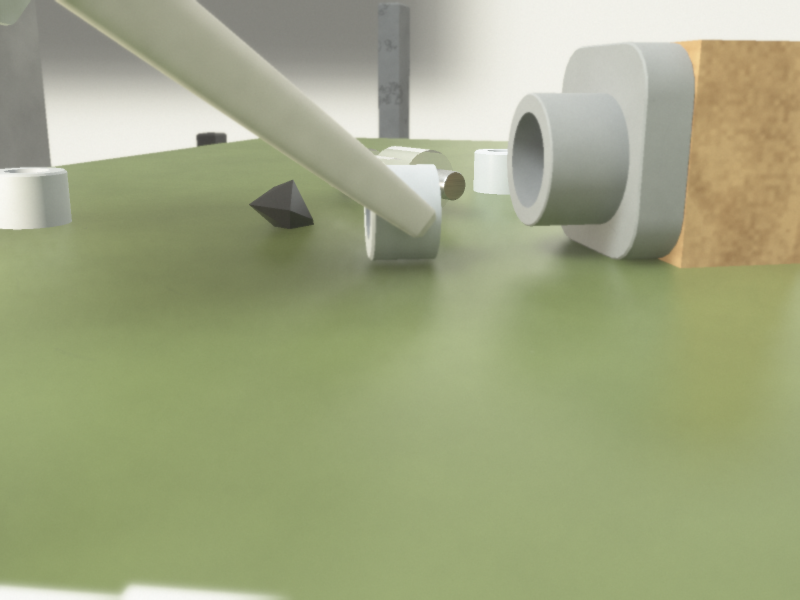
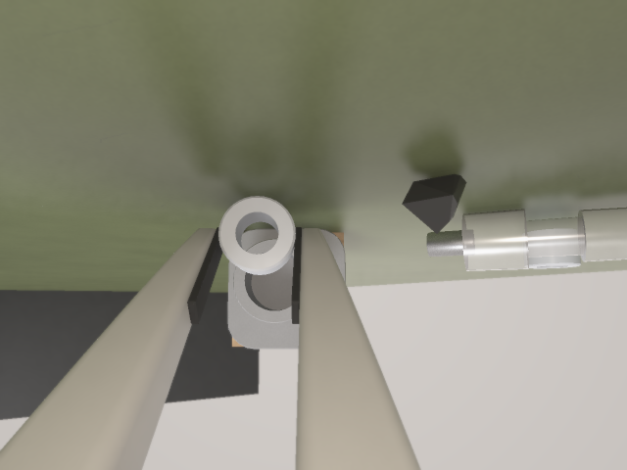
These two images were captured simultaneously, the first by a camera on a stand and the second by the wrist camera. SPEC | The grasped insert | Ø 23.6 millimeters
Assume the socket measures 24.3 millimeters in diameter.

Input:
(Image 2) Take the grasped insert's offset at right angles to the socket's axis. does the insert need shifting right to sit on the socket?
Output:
yes
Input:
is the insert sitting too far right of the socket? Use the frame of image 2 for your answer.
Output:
no
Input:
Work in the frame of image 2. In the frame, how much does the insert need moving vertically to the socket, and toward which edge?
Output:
12.3 mm, toward the bottom edge
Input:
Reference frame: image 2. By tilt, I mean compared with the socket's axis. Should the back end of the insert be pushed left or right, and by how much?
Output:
Left, 4°
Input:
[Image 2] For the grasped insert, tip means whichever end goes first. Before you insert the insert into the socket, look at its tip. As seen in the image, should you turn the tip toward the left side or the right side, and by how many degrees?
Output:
The right side, 4 degrees
